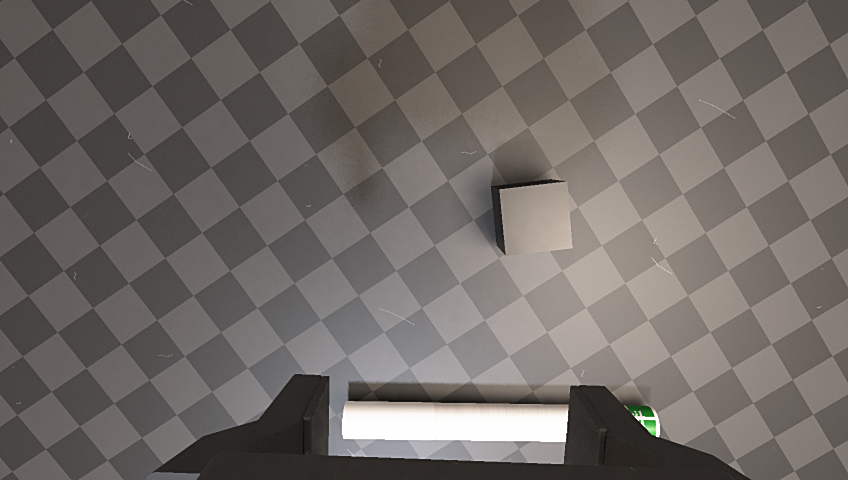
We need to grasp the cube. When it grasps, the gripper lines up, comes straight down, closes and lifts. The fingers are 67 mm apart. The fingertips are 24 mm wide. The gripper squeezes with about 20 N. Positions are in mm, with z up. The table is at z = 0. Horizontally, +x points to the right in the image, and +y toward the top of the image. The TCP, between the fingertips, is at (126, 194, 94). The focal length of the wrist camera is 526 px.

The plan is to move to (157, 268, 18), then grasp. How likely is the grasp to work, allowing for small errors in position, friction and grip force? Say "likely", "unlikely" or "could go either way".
unlikely
